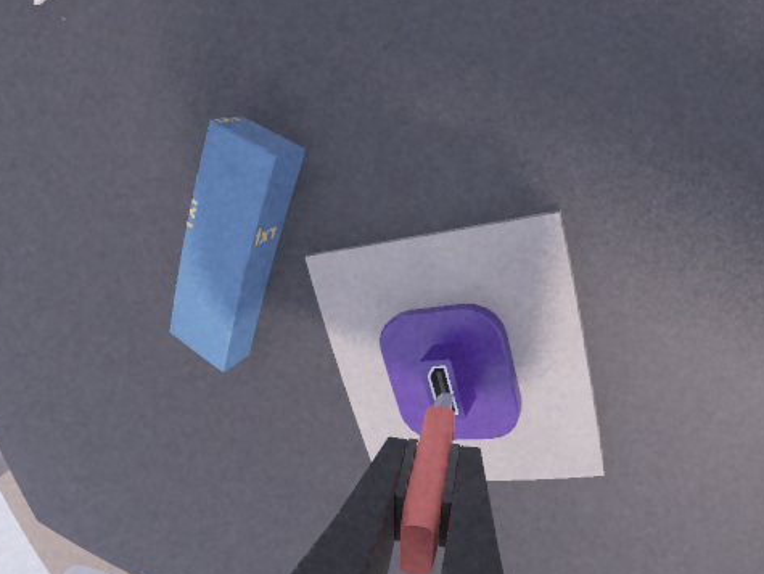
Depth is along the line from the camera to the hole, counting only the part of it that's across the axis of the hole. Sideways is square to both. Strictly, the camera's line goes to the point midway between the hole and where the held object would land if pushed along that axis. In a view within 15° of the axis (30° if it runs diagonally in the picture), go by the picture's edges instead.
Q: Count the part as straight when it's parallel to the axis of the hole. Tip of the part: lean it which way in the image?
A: Right

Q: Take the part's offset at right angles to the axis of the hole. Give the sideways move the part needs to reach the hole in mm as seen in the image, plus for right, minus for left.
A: -3 mm

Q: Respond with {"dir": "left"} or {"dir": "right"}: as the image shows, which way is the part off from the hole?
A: {"dir": "right"}

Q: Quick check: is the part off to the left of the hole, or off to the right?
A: It's off to the right.

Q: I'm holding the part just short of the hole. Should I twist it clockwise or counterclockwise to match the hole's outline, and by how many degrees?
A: Counterclockwise, 19 degrees.

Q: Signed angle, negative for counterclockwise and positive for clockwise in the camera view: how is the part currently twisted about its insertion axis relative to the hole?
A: 19°
